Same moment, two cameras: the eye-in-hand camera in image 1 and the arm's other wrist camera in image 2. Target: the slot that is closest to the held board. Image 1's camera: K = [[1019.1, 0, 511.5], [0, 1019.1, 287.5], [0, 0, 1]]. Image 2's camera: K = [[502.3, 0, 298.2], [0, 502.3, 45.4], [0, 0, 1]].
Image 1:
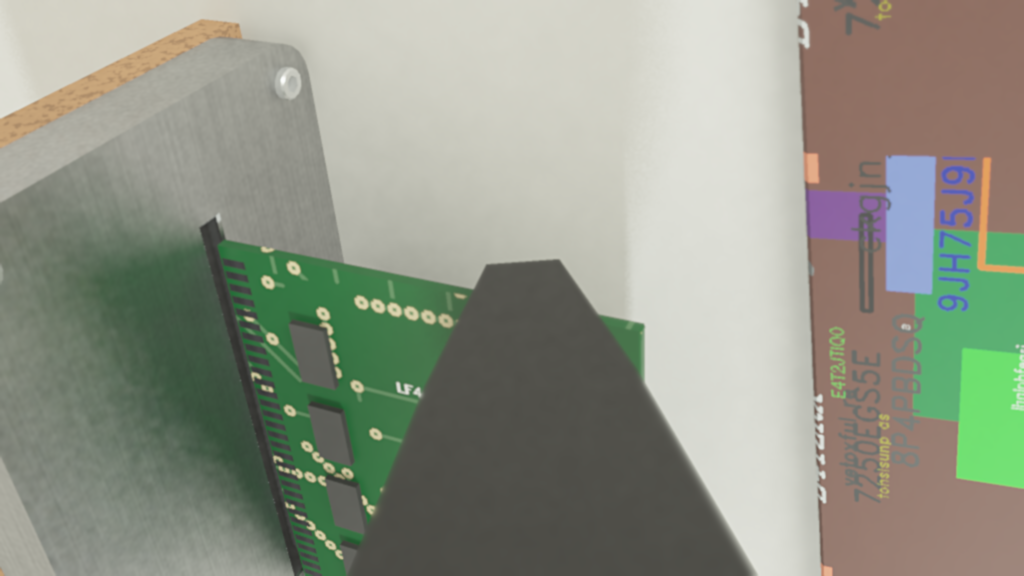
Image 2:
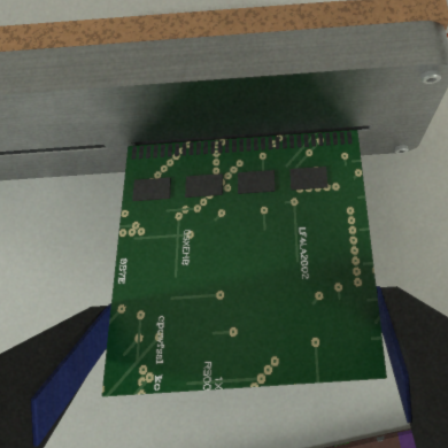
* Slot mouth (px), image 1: (261, 417)
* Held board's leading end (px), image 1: (268, 427)
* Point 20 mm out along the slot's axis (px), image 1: (376, 451)
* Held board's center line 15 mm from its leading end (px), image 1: (354, 451)
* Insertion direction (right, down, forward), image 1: [-0.90, -0.19, 0.40]
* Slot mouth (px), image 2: (251, 136)
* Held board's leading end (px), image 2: (242, 138)
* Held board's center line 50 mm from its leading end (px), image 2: (243, 345)
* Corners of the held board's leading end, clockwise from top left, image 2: (132, 145), (353, 129), (353, 131), (133, 147)
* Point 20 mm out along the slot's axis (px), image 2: (252, 209)
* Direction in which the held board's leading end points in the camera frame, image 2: [-0.06, -0.88, 0.47]
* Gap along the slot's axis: 0.2 mm
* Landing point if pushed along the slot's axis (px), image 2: (242, 137)
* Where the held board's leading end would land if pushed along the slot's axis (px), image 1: (267, 427)
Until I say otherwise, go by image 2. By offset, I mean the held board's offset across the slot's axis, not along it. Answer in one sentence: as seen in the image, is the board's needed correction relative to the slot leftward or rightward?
Its needed correction is rightward.
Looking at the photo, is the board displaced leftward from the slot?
Yes
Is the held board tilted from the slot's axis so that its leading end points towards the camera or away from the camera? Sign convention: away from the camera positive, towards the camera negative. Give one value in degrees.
-1.3
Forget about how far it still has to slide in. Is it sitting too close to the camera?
No
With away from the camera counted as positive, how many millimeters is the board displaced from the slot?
1.0 mm
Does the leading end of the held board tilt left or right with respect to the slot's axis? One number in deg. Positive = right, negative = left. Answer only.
-0.2
